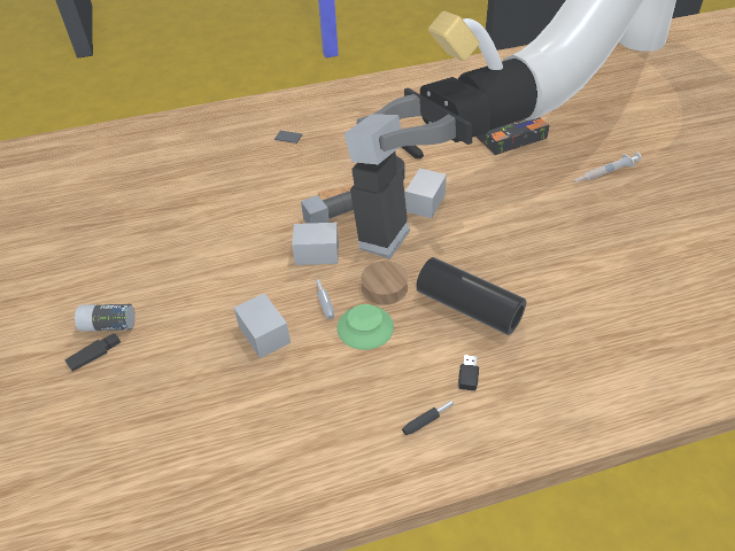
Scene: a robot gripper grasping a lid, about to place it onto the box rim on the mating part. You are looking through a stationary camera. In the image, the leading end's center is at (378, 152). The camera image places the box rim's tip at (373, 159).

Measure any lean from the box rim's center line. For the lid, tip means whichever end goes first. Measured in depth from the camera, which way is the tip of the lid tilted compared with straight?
Toward the camera
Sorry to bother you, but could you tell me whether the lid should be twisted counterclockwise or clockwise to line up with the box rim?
Counterclockwise
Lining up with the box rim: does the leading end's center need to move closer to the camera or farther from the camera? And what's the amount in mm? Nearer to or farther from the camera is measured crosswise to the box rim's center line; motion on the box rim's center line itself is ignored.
farther, 4 mm
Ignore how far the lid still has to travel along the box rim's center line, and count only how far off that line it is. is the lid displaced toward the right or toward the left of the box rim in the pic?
toward the right
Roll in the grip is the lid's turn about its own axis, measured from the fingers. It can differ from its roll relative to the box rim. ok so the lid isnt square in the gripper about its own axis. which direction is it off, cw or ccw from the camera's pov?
ccw
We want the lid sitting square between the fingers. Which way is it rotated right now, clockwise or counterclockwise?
Right now it's rotated counterclockwise, by 28.1°.
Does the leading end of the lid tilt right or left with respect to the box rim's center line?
right
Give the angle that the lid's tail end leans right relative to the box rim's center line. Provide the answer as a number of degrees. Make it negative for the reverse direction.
-5.6
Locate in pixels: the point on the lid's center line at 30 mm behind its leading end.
(371, 124)
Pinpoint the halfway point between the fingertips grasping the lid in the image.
(368, 135)
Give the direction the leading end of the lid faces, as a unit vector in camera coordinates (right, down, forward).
[0.22, 0.81, 0.54]
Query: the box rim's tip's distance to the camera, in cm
68.4 cm
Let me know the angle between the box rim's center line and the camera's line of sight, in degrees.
56.7°
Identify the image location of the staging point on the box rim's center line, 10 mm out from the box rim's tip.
(372, 151)
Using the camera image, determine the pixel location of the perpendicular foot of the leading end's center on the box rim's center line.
(372, 151)
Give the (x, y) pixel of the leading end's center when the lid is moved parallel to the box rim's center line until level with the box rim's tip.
(379, 161)
